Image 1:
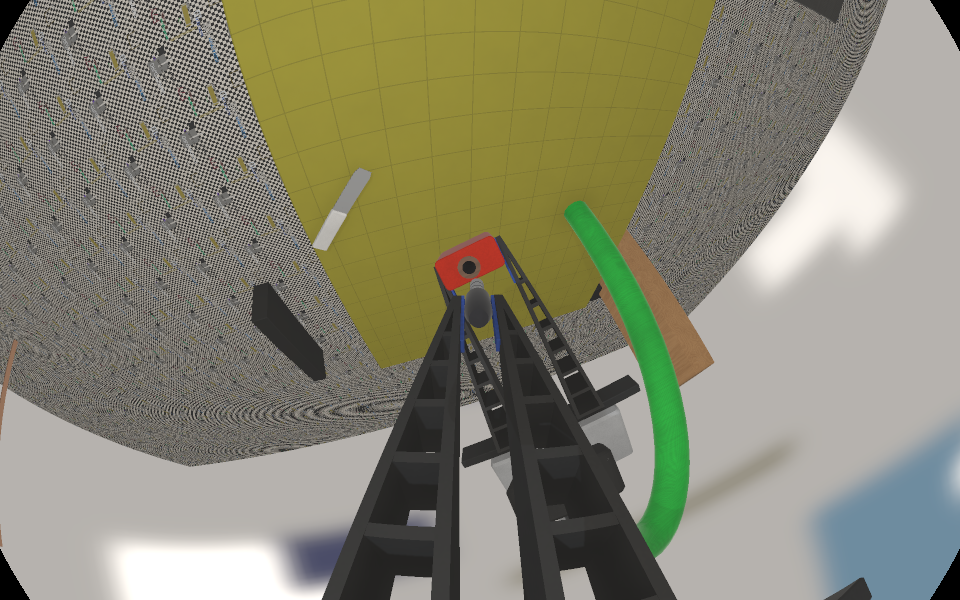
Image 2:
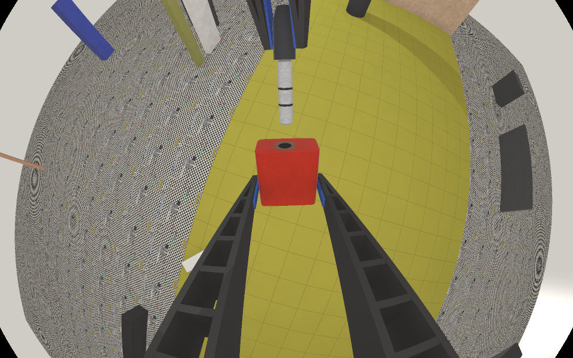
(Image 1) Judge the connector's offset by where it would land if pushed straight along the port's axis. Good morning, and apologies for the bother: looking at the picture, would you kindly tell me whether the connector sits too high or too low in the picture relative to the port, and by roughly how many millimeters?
Too low, by 6 mm

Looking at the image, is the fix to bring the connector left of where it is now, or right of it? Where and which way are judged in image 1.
The fix is to bring it left.

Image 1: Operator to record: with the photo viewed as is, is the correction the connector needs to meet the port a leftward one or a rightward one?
Leftward
